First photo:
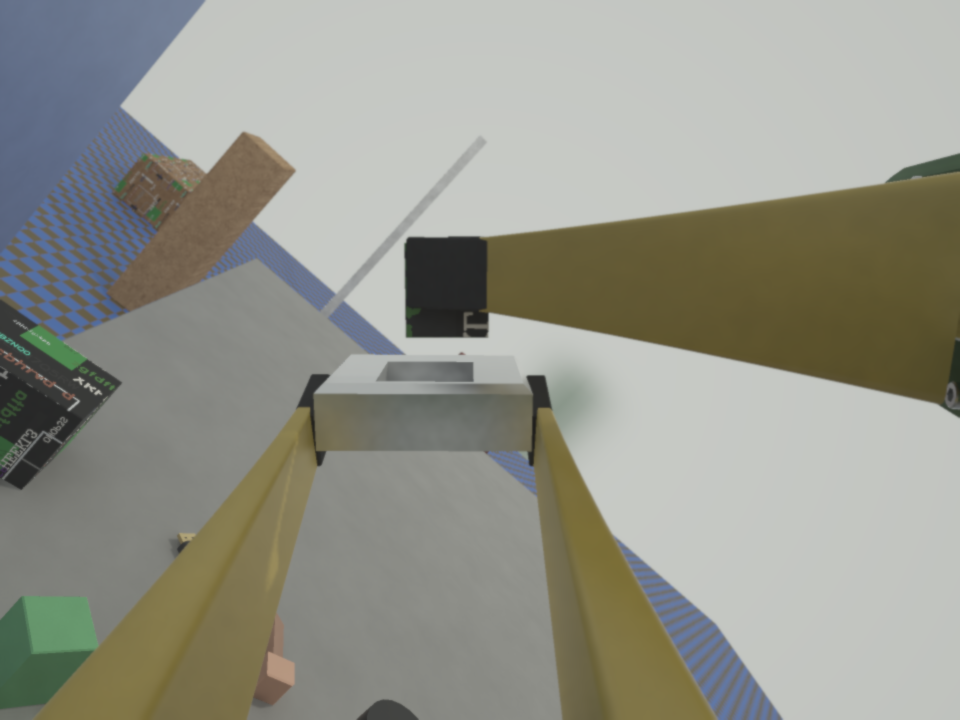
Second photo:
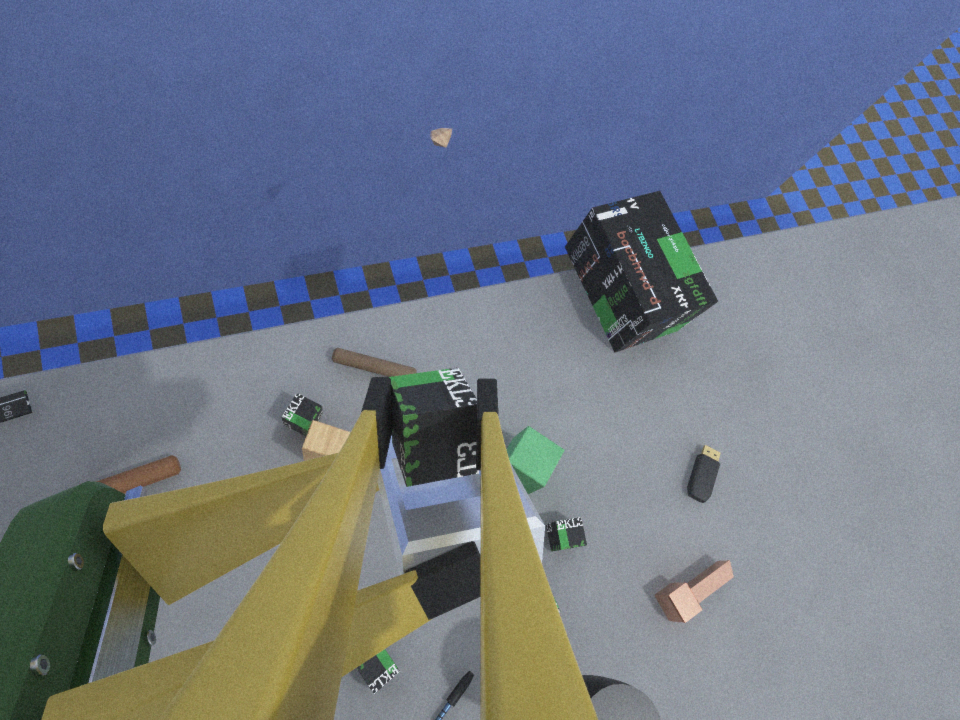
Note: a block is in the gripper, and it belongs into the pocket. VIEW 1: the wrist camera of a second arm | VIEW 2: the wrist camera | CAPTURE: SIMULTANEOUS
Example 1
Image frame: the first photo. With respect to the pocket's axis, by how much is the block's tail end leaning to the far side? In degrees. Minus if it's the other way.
0
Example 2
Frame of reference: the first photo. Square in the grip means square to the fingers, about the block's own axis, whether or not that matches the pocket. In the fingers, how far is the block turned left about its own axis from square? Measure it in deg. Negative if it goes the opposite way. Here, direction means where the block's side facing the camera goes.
-18
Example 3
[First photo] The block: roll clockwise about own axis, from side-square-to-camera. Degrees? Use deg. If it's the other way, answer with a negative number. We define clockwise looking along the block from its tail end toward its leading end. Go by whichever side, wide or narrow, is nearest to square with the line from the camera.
+1
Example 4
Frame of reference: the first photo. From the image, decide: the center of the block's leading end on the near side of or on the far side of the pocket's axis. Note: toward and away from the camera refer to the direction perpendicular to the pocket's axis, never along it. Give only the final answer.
Near side
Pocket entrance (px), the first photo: (427, 370)
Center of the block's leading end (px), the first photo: (447, 331)
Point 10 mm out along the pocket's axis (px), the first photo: (427, 332)
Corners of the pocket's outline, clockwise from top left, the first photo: (387, 361), (473, 361), (473, 381), (375, 381)
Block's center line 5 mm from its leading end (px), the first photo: (447, 311)
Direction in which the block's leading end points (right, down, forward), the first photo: [-0.01, 0.98, 0.20]
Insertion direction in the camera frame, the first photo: [-0.01, 0.98, 0.20]
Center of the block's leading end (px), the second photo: (434, 458)
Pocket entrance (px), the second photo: (438, 475)
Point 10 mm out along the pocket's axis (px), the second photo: (437, 447)
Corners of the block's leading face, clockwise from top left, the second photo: (392, 444), (458, 433), (478, 473), (406, 487)
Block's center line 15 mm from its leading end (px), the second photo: (433, 412)
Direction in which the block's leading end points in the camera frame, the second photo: [-0.02, 0.88, 0.48]
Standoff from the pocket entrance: 10.5 mm
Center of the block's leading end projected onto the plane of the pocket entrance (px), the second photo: (434, 488)
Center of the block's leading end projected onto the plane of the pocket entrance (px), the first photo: (448, 372)
